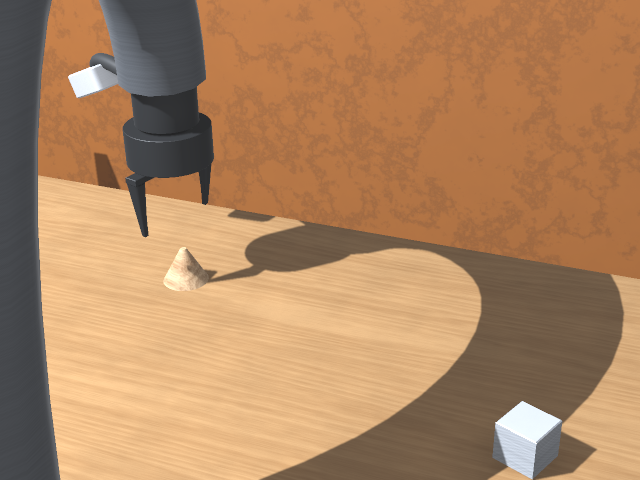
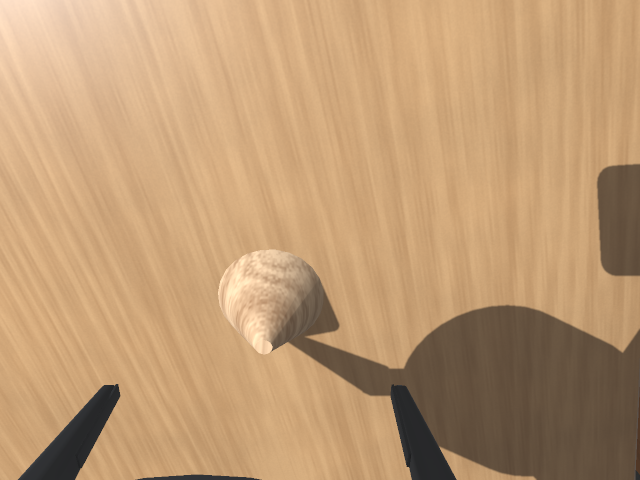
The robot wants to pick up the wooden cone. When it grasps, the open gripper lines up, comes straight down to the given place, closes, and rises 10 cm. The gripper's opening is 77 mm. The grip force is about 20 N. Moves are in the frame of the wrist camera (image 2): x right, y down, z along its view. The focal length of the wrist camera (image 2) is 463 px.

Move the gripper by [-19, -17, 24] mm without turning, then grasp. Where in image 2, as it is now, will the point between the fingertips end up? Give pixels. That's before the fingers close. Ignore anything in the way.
[208, 315]

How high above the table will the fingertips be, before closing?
34 mm

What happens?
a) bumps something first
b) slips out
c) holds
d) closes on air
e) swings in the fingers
d
